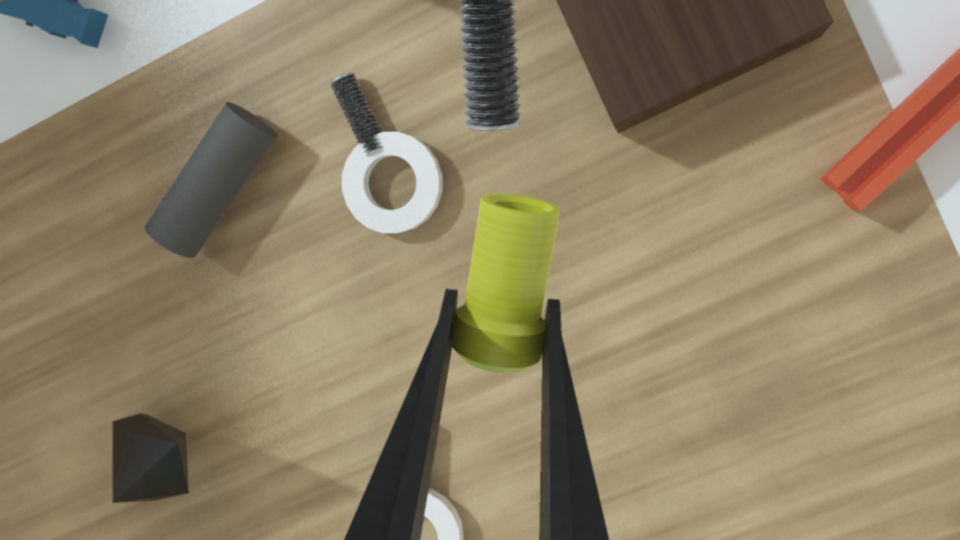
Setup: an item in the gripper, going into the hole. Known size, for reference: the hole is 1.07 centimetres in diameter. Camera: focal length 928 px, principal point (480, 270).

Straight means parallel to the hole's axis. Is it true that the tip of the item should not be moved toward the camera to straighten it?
No

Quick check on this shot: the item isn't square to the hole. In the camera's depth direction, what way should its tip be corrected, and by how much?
Toward the camera, 5°

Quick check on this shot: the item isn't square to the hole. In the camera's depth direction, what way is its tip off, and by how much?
Away from the camera, 5°

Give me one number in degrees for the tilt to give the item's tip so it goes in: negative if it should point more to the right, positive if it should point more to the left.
+11°

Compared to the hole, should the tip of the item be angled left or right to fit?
Left.

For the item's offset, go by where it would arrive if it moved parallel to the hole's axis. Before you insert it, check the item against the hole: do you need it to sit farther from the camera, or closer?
Farther

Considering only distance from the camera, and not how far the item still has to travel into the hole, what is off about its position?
It is too close to the camera

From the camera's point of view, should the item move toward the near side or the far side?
Toward the far side.

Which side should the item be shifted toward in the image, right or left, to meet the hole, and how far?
Right, 7.3 mm

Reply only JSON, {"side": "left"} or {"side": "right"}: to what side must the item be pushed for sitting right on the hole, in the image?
{"side": "right"}
